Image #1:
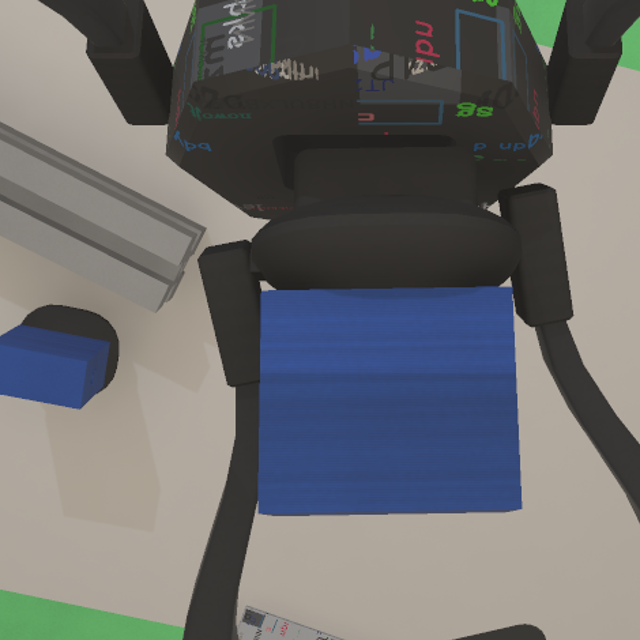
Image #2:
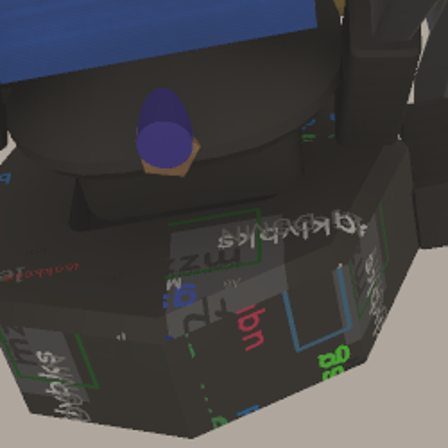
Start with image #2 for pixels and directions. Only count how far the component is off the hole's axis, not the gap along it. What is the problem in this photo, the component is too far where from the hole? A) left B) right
B
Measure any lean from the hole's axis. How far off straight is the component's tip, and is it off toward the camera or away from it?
4°, away from the camera
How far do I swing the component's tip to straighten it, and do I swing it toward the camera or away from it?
4°, toward the camera
